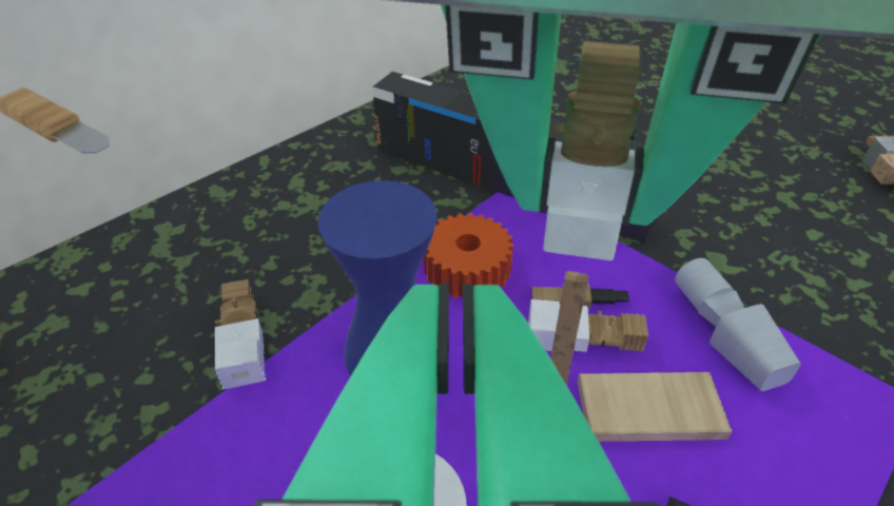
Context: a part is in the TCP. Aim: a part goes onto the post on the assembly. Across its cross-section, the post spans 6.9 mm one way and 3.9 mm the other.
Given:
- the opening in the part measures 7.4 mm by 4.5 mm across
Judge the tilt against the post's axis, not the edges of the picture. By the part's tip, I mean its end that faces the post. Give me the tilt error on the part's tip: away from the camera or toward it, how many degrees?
Away from the camera, 5°

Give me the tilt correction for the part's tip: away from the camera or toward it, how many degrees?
Toward the camera, 5°

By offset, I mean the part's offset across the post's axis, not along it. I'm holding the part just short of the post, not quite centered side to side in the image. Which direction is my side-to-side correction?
Rightward.

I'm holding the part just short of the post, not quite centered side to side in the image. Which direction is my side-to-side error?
Leftward.

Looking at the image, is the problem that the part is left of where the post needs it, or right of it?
It's left of it.

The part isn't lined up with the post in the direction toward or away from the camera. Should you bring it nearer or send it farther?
Farther

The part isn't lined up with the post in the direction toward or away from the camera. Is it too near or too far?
Too near
